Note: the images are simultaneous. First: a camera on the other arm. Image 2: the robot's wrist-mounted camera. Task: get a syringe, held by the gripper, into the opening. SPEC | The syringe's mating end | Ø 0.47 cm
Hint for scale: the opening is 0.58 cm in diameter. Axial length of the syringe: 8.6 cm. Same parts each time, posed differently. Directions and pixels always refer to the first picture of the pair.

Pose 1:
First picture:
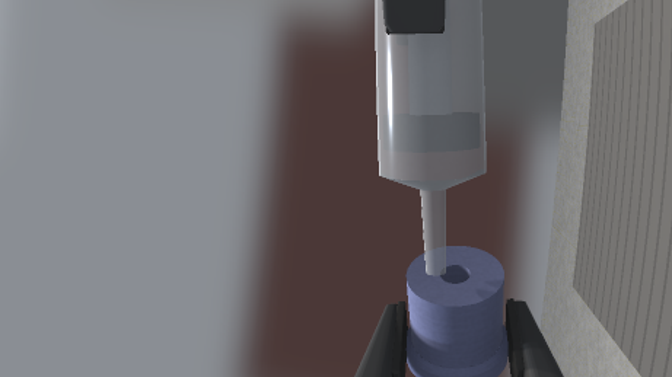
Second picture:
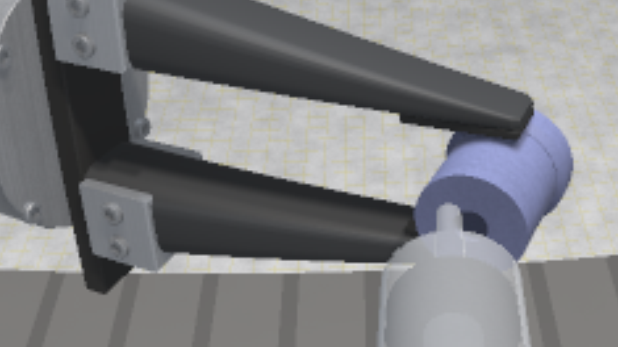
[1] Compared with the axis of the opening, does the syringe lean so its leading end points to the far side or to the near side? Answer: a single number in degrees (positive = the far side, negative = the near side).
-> -21
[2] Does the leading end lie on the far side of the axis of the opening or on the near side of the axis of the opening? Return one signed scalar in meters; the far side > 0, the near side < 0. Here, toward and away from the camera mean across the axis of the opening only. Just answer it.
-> -0.0025
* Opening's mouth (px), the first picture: [455, 274]

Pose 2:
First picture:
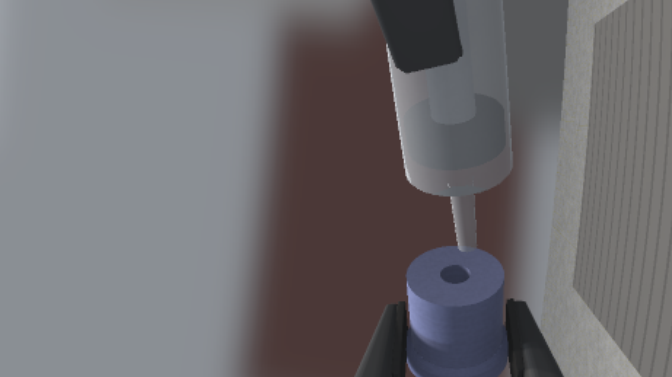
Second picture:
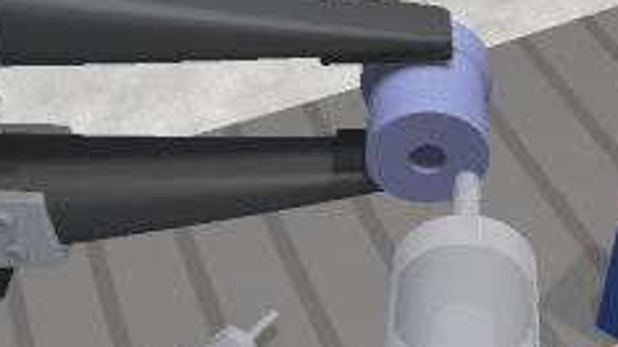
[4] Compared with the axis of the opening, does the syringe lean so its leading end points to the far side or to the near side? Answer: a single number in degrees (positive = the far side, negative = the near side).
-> +3
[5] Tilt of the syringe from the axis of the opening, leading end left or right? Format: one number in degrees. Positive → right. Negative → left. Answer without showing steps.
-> +4
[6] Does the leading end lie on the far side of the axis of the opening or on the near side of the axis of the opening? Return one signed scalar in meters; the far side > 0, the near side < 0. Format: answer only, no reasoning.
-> +0.0059
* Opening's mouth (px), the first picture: [455, 274]

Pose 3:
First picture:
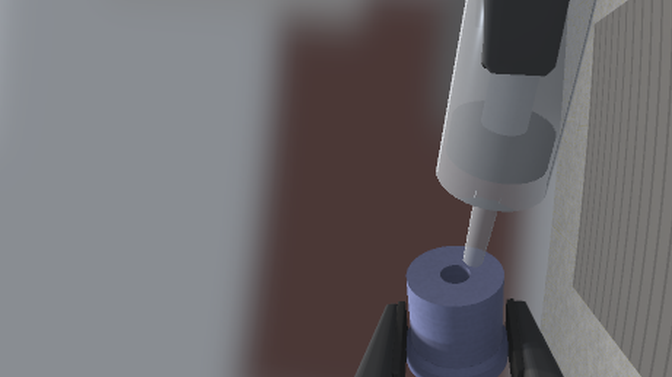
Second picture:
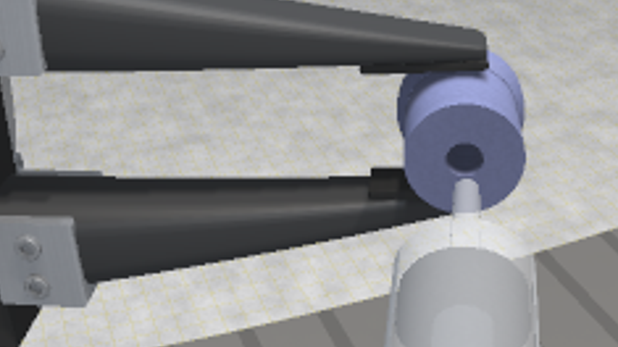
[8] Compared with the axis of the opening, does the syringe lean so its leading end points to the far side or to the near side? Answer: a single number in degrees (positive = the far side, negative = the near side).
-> +3
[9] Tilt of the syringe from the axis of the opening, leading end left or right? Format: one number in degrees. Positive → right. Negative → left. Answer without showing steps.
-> -10
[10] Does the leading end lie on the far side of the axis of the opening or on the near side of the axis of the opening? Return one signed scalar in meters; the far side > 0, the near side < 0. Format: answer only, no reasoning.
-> +0.0002
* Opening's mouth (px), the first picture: [455, 274]
